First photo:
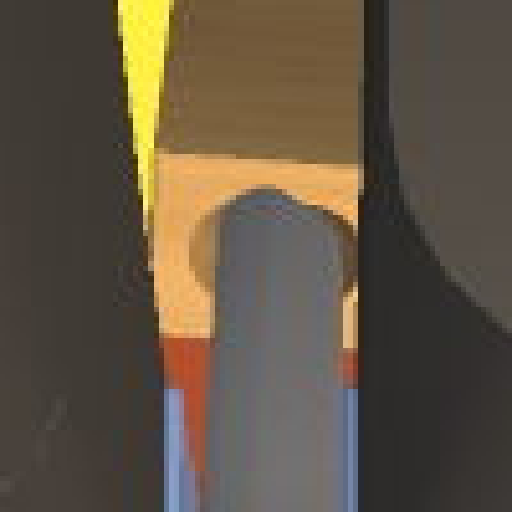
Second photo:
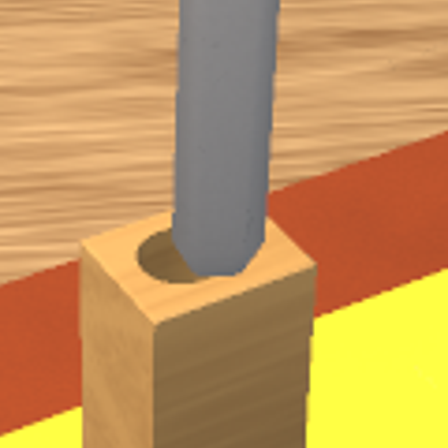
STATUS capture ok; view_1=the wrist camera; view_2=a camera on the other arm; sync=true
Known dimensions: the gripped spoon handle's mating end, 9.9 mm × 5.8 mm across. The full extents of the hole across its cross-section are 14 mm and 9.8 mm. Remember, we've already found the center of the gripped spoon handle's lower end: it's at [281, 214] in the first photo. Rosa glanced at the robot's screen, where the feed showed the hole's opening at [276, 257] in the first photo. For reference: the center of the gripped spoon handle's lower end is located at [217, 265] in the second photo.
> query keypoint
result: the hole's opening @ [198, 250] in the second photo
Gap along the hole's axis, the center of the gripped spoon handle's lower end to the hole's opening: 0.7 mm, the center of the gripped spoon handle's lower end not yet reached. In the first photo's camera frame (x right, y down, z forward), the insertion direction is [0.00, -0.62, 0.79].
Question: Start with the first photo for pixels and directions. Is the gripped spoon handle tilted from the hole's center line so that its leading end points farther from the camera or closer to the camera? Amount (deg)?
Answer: 1° farther
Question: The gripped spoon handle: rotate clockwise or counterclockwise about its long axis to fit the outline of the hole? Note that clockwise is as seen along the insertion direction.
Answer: counterclockwise
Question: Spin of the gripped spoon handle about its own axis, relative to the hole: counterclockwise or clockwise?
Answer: clockwise
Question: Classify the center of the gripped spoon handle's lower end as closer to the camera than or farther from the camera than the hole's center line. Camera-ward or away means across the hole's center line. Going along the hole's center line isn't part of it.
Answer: closer
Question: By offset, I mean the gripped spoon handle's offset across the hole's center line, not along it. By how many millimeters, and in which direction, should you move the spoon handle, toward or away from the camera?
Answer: 4.1 mm away from the camera
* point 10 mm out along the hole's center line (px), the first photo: [274, 320]
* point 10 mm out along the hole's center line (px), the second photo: [199, 175]
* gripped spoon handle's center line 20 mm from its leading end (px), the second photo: [224, 114]
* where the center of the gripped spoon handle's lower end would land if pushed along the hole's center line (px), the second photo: [217, 271]
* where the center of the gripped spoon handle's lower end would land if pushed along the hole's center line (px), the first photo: [281, 210]
